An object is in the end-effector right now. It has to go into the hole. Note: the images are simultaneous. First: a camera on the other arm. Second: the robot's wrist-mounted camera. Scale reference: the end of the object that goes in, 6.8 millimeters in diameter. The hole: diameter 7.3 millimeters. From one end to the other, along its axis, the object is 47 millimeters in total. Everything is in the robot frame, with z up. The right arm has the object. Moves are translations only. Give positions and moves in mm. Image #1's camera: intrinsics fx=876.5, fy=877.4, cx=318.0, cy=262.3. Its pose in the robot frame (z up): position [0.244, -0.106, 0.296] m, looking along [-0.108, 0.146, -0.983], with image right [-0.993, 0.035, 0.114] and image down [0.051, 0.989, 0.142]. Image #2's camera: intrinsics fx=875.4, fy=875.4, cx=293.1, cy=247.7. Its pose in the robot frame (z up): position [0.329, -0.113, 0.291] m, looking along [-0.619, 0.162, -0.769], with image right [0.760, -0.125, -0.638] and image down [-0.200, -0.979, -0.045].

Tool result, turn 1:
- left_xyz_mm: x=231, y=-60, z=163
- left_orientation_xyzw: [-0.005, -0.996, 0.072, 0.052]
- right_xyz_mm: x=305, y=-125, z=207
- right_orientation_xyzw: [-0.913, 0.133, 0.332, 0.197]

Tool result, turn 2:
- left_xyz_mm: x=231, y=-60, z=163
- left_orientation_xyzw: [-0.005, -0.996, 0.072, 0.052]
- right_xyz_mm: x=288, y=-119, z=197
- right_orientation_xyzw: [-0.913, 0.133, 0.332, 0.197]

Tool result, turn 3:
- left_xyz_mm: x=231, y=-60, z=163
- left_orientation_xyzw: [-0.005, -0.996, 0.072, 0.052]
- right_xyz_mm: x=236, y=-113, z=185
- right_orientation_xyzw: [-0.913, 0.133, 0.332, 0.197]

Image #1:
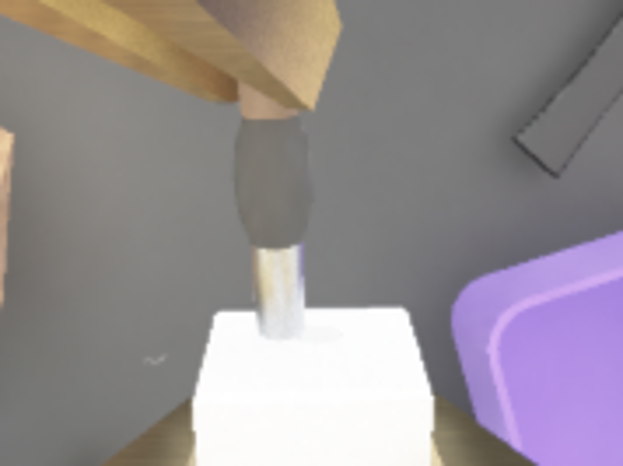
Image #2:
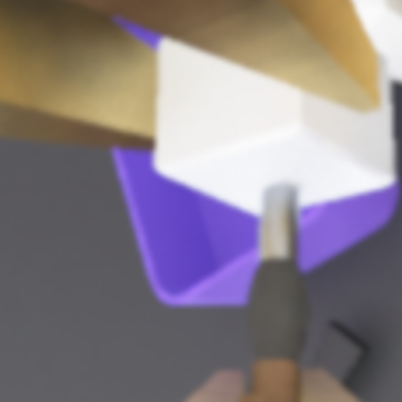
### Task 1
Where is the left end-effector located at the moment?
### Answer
x=231, y=-60, z=163
